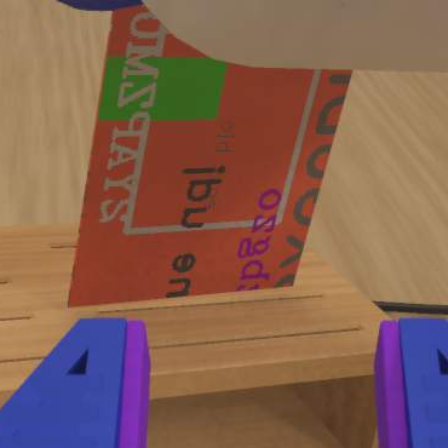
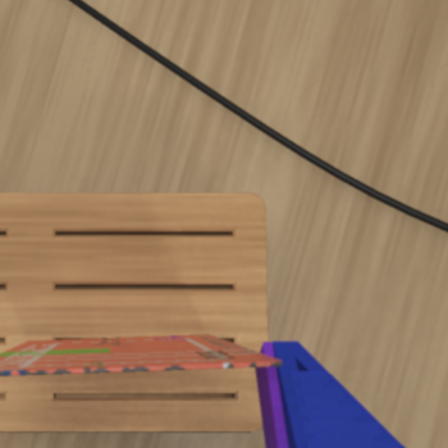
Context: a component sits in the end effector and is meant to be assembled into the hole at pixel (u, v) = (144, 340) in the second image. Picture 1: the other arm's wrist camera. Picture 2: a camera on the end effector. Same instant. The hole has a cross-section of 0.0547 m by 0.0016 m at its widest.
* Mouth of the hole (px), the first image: (217, 301)
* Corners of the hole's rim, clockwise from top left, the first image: (102, 308), (318, 292), (322, 295), (104, 311)
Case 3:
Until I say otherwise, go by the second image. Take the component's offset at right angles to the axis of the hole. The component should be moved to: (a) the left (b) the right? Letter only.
b
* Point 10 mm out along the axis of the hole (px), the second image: (146, 337)
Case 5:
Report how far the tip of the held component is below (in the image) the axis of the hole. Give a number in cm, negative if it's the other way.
-0.03
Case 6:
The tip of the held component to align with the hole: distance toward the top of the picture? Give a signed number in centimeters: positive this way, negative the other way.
-0.03
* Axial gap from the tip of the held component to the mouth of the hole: 0.18 cm
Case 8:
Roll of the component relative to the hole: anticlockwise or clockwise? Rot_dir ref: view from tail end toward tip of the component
Anticlockwise
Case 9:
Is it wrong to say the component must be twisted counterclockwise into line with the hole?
Yes
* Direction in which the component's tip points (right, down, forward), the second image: [0.00, -0.07, 1.00]
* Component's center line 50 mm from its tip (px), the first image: (231, 84)
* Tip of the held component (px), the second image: (118, 338)
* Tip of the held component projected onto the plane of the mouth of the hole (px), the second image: (118, 339)
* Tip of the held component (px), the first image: (185, 295)
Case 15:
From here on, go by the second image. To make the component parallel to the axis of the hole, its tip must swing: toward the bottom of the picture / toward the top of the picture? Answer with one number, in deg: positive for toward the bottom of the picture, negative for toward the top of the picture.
8
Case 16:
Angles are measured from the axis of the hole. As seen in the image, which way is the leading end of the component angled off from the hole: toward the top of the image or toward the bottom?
top
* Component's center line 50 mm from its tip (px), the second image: (119, 352)
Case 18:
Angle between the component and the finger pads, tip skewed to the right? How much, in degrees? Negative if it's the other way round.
0
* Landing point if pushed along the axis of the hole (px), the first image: (184, 303)
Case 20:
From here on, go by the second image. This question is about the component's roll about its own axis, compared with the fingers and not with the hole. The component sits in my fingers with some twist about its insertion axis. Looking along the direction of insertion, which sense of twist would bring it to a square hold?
Clockwise
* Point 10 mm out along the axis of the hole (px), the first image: (223, 260)
